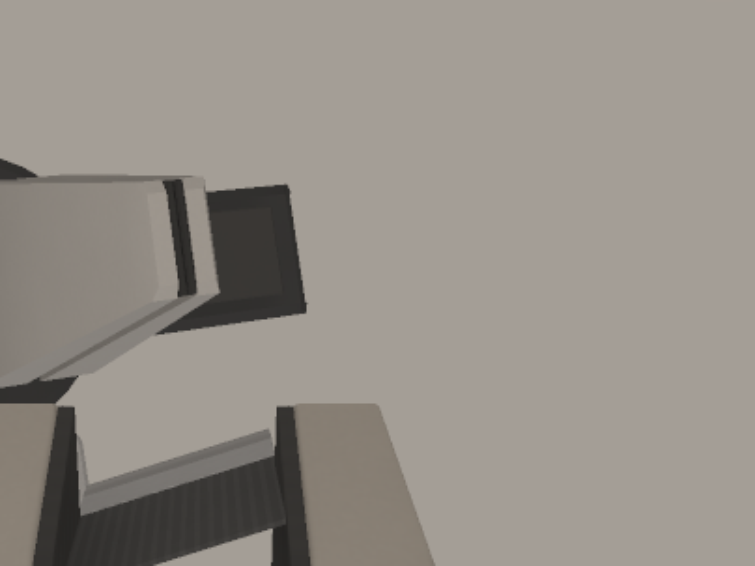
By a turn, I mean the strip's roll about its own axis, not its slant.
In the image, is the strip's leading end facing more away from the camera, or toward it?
Away
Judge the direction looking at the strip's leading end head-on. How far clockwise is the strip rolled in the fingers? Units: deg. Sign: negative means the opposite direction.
18
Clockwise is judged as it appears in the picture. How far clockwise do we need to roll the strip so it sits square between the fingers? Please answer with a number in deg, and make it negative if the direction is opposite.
18
